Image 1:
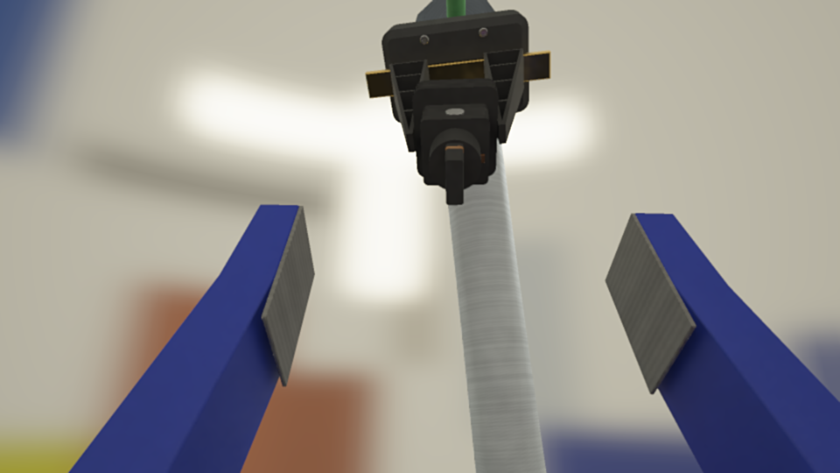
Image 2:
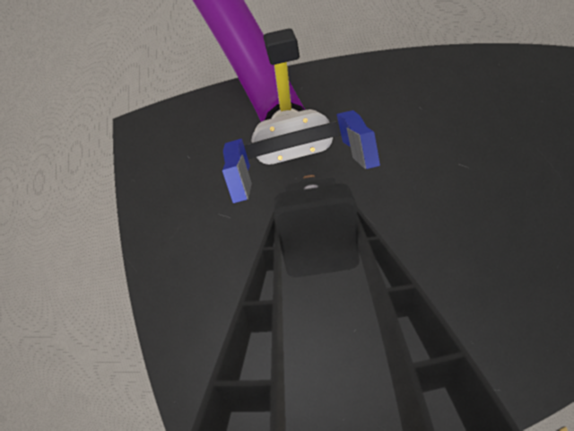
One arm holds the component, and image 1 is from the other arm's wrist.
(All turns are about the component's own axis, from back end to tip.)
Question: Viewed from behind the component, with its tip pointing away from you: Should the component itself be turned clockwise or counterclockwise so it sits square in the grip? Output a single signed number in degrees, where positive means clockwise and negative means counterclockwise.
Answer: 4
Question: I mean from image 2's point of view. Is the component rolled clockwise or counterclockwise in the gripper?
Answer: Counterclockwise
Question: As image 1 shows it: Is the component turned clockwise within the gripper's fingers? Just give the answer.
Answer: Yes
